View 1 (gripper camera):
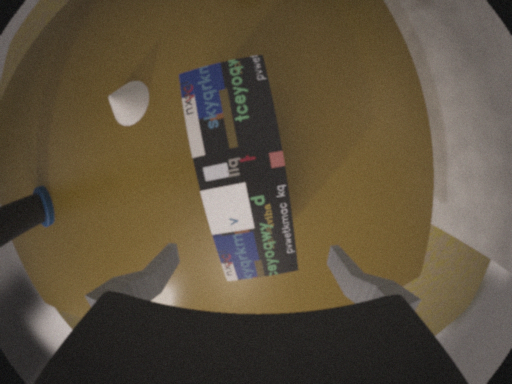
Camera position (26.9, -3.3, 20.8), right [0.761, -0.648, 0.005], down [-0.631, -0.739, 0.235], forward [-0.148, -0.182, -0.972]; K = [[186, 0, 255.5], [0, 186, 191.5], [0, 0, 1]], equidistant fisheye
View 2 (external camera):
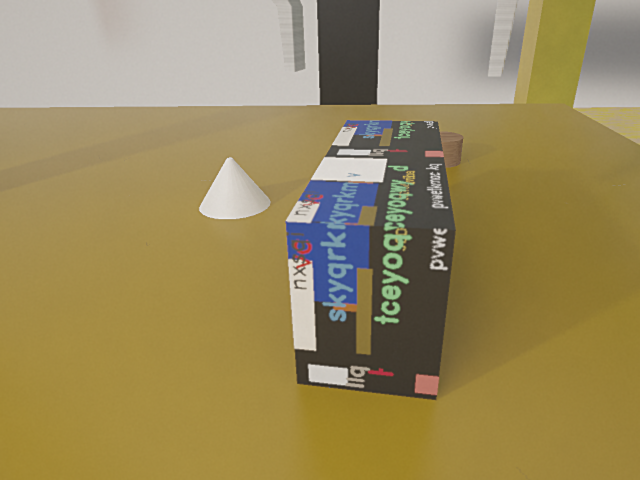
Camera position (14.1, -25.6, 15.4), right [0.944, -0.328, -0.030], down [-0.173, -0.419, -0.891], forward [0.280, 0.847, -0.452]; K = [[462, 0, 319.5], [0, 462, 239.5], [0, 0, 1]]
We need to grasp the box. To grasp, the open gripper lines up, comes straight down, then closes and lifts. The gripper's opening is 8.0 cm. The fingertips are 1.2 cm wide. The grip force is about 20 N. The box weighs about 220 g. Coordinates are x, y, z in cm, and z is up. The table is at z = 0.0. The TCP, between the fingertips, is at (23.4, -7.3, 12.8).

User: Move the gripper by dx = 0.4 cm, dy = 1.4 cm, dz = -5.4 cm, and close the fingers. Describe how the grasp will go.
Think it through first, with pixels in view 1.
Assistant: Open fingertips: (194, 201) and (298, 202)
Their height above the table: 7.5 cm
Way in: clear.
The fingers overlap it by 0.7 cm from their tips.
Width at the pads: 6.4 cm
Once gripped, the pads press on it about 10° from head-on.
Weight: about 220 g
Center of mass: (244, 170), 2.0 cm horizontally from the middle of where it's gripped
The pads can hold that.
Answer: It's held firmly, and lifts cleanly.

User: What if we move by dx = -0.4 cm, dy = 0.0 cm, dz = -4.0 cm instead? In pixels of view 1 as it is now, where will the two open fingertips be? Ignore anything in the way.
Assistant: (195, 227) and (305, 228)

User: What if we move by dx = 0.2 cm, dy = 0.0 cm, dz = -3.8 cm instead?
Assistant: (199, 223) and (312, 224)

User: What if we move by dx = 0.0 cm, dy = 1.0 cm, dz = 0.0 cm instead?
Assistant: (165, 239) and (319, 243)
